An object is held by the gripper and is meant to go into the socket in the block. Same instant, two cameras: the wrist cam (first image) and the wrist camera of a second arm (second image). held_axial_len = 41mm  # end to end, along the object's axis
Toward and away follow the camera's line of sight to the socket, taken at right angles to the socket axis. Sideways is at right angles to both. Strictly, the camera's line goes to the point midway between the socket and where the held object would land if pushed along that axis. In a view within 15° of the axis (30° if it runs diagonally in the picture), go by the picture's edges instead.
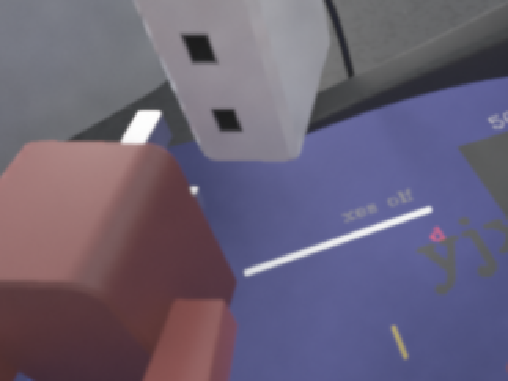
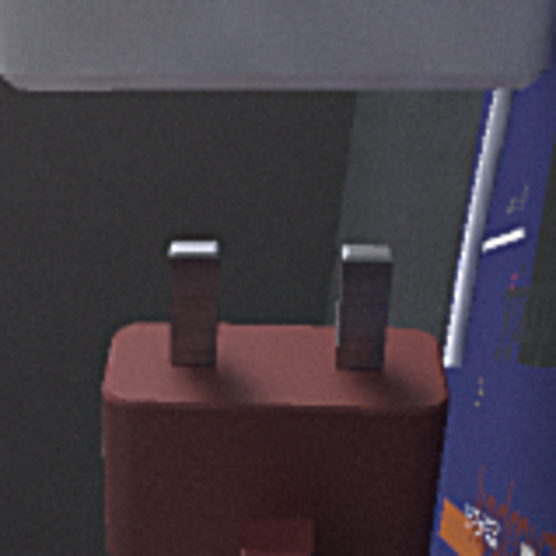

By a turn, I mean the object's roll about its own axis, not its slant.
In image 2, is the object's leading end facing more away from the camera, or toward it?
Toward

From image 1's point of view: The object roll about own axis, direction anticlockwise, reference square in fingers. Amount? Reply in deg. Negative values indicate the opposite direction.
0
